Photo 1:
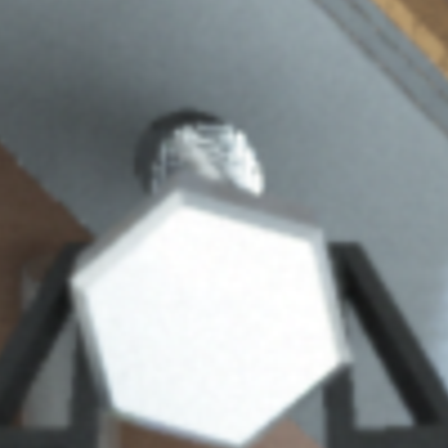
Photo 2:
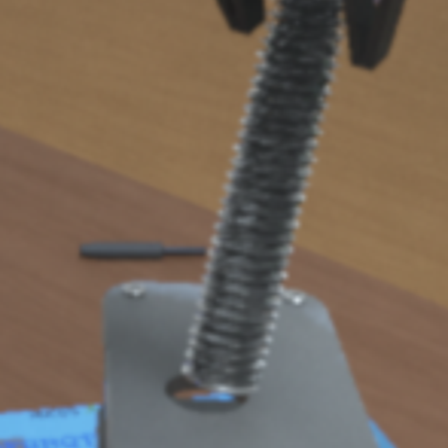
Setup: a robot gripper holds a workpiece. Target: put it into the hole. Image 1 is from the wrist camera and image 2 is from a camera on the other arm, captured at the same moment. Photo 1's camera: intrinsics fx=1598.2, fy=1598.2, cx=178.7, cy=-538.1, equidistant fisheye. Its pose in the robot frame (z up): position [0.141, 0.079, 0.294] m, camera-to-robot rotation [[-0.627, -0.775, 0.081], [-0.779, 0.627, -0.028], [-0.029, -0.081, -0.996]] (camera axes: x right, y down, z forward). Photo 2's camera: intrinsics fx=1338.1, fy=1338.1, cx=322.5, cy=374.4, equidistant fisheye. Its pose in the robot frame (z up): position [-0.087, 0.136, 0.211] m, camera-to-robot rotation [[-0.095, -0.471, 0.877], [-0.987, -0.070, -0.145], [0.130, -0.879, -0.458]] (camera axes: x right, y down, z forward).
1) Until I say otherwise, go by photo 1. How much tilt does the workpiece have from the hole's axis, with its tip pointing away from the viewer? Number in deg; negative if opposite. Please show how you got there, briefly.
If it were straight, the workpiece would be seen about 21° from end-on
It's seen about 10° from end-on
Its back end leans 21 - 10 = 11° toward the viewer, so its tip points away from the viewer
=> +11
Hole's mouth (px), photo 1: x=188, y=160
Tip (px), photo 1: x=206, y=170
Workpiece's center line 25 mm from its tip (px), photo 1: x=207, y=212
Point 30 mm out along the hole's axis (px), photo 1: x=181, y=262
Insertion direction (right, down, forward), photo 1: [0.03, 0.08, 1.00]
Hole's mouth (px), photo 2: x=206, y=392
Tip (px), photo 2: x=219, y=380
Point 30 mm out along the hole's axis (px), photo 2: x=226, y=207
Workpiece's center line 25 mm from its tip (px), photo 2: x=257, y=221
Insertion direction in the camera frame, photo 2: [-0.13, 0.88, 0.46]
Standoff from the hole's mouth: 3.0 mm
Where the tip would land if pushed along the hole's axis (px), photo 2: x=217, y=397
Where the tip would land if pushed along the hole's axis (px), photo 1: x=206, y=161
